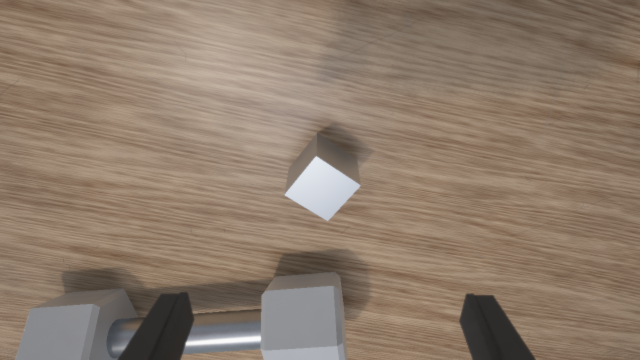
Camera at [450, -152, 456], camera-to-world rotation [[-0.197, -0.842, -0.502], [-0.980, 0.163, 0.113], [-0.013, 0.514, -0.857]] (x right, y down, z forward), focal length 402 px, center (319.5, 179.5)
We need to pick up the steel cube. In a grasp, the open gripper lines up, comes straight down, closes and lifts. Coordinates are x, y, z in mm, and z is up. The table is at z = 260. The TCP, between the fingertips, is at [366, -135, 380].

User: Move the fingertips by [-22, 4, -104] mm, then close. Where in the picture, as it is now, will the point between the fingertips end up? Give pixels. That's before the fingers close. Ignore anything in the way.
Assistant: [326, 179]

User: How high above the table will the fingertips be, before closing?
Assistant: 16 mm

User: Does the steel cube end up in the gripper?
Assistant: Yes

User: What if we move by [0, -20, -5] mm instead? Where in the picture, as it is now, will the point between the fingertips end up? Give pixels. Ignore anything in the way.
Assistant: [395, 281]

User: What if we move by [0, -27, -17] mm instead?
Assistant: [416, 249]

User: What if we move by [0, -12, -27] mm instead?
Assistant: [363, 235]

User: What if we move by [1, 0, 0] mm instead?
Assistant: [325, 302]

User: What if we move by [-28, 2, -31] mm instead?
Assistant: [336, 291]

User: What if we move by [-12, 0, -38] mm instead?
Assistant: [332, 246]
